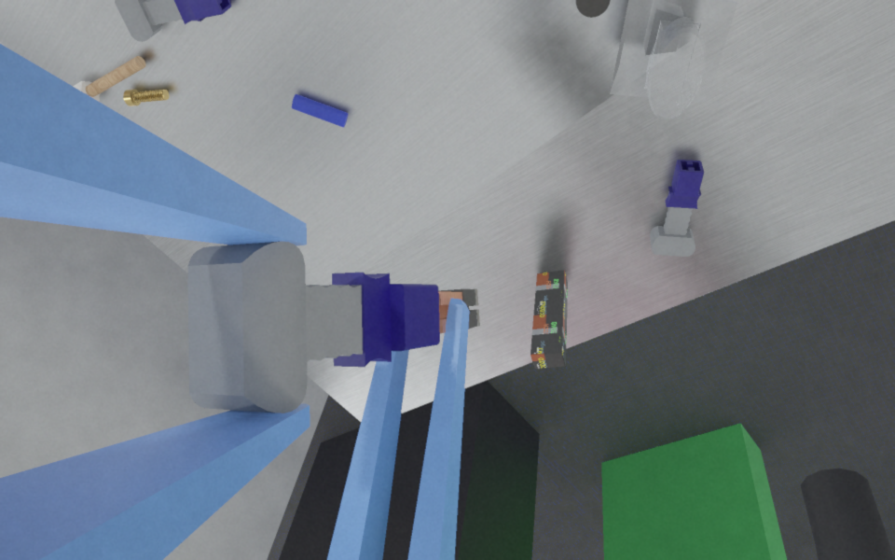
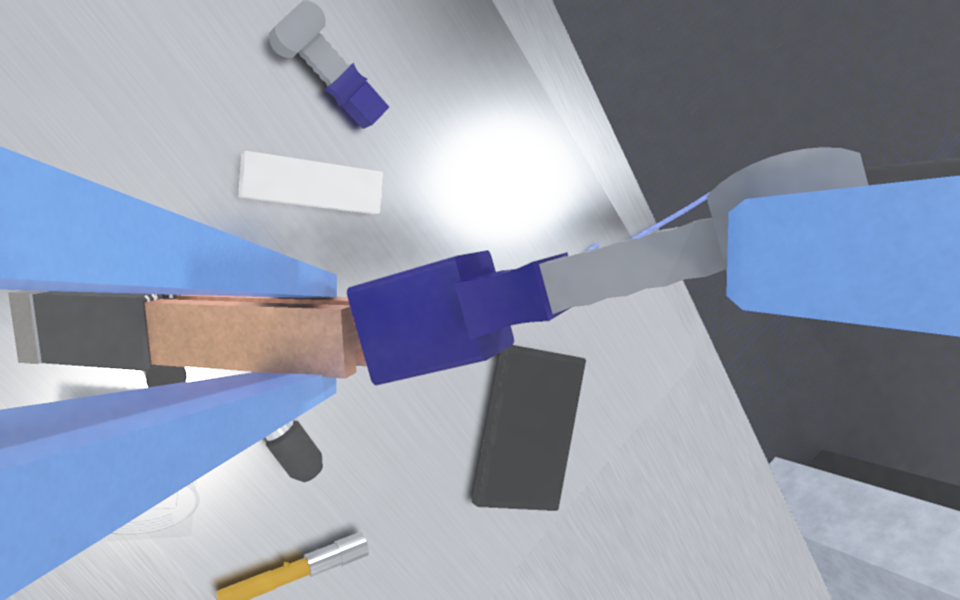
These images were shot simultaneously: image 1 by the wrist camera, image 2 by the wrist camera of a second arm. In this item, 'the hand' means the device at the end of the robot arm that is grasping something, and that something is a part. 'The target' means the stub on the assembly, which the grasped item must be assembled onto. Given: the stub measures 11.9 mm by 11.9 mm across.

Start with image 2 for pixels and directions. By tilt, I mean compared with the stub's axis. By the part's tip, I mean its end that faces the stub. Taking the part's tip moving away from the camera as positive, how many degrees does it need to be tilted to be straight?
-3°

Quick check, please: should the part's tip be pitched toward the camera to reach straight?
Yes

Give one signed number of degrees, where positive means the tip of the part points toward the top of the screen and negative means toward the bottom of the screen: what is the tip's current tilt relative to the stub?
-15

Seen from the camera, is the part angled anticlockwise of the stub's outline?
No

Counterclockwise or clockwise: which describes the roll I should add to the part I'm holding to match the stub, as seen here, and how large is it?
Counterclockwise, 3°.

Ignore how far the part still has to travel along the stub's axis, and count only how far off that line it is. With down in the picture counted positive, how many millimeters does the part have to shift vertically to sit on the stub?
1 mm

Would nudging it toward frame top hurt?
Yes
